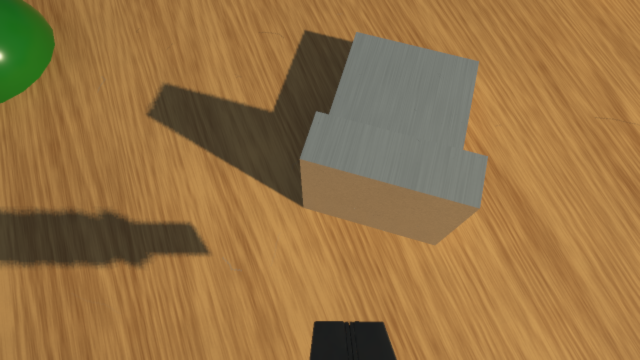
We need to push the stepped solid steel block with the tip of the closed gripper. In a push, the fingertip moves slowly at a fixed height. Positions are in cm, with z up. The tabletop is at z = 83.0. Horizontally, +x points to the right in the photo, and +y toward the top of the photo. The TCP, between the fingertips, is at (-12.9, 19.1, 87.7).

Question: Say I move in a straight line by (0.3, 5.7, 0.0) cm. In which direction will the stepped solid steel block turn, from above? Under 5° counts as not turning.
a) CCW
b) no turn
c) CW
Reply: c

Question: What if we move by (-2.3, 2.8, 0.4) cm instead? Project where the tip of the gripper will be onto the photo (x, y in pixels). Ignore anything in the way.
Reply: (271, 238)

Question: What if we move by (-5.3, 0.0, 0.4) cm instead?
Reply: (158, 335)

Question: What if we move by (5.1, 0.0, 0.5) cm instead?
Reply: (530, 335)

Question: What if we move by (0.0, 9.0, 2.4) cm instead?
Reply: (346, 32)

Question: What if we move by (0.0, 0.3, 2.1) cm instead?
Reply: (354, 322)

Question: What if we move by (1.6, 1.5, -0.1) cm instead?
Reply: (398, 283)
